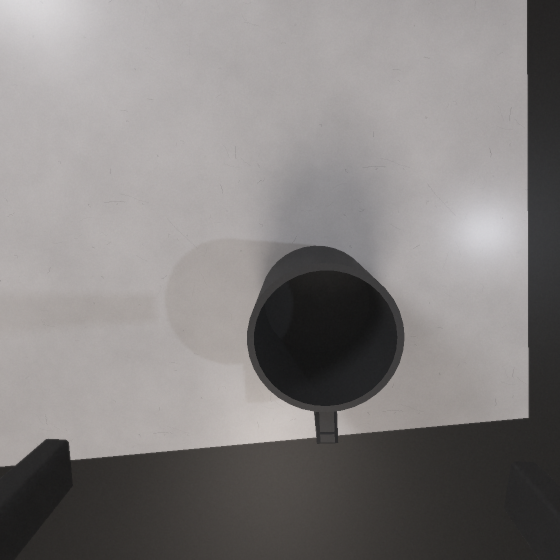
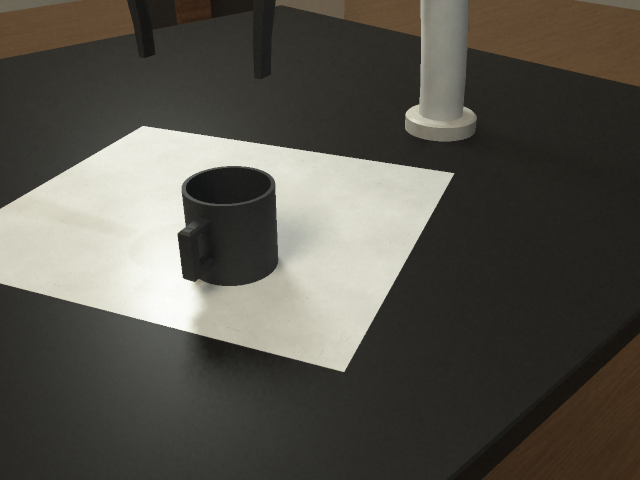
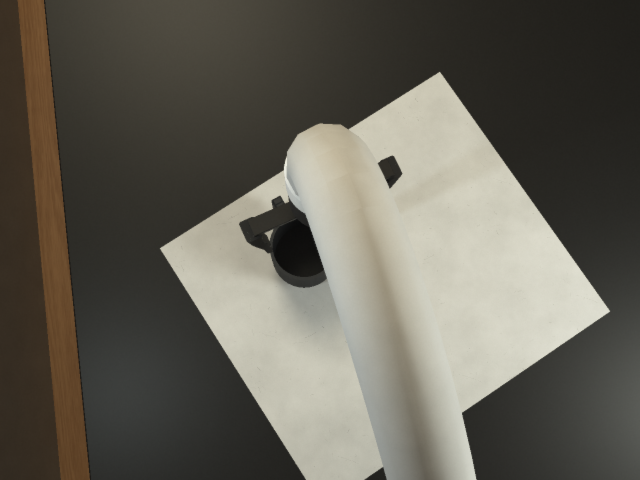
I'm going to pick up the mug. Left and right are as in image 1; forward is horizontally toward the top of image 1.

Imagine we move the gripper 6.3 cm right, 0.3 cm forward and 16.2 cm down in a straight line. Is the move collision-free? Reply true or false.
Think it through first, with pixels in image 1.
Path of the gripper's tip: [285, 475] to [387, 300]
Height above the table: 17.3 cm to 1.1 cm
After 10.5 cm, a finger hits the mug at [254, 331].
Answer: false
